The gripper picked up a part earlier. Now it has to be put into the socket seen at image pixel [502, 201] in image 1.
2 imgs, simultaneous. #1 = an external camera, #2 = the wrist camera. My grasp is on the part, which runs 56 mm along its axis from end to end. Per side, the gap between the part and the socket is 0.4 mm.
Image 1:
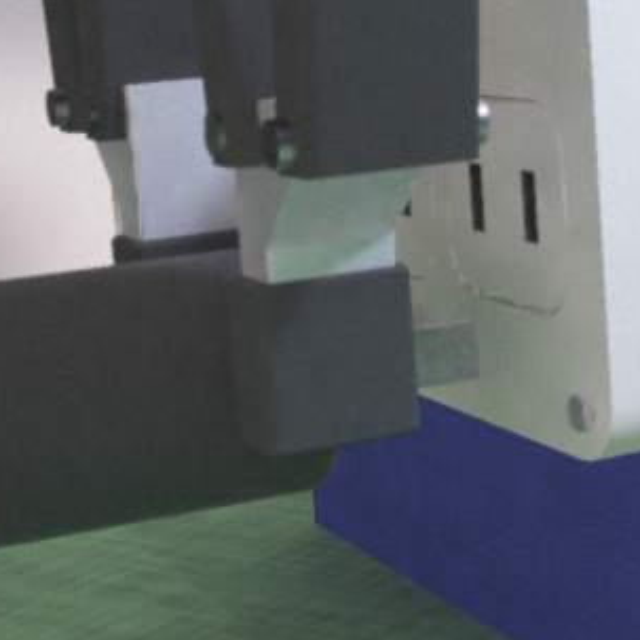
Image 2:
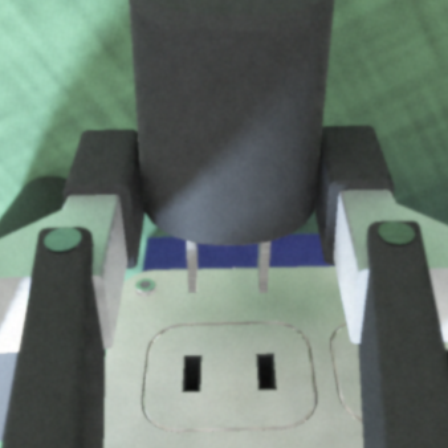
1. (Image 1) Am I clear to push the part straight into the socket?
Not yet. Shift the part 14 mm up in the image and 3 mm closer to the camera. Then slide it straight in.
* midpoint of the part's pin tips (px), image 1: [452, 339]
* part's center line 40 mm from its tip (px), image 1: [100, 395]
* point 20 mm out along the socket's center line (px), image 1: [337, 223]
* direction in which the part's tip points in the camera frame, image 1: [0.91, -0.12, 0.40]
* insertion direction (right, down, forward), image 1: [0.90, -0.13, 0.43]
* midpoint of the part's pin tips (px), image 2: [227, 282]
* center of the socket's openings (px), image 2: [229, 372]
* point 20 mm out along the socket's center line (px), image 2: [227, 285]
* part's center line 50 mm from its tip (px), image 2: [231, 24]
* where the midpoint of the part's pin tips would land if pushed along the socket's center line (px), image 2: [228, 311]
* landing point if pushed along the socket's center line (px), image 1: [511, 329]
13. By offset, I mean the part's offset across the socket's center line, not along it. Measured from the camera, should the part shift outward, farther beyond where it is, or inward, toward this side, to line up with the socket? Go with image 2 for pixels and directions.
Inward
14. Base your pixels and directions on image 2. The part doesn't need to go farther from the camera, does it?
No, it doesn't.
